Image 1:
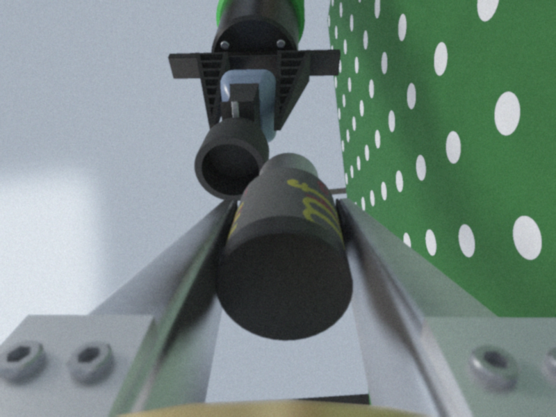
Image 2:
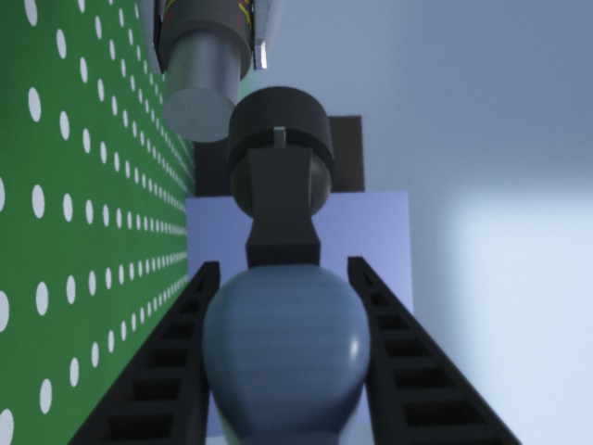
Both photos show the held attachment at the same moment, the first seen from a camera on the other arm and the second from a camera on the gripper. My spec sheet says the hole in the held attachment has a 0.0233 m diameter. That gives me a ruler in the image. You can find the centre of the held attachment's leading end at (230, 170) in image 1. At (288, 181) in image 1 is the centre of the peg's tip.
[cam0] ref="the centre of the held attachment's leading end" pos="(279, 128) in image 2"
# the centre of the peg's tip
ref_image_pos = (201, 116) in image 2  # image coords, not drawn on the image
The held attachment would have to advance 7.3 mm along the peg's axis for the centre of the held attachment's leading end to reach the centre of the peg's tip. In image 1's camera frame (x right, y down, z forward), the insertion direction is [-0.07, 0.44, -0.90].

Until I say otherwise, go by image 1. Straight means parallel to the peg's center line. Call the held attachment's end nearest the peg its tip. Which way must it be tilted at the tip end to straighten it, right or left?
left

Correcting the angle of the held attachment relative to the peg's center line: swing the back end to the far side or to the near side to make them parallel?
far side

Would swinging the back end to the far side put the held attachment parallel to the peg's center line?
yes
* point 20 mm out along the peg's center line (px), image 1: (289, 164)
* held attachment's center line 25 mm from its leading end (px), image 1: (238, 145)
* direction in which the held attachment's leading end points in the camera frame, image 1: [-0.06, 0.56, -0.83]
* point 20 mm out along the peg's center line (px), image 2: (197, 168)
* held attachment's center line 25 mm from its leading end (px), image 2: (281, 188)
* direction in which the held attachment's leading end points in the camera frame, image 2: [-0.05, -0.76, 0.65]
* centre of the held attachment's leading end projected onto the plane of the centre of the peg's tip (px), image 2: (278, 110)
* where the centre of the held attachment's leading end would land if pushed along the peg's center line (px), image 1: (227, 177)

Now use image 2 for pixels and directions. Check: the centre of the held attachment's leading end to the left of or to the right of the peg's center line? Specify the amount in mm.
right, 23.1 mm

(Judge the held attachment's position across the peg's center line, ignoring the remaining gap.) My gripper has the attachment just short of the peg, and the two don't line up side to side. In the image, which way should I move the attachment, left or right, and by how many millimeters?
Left, 23.1 mm
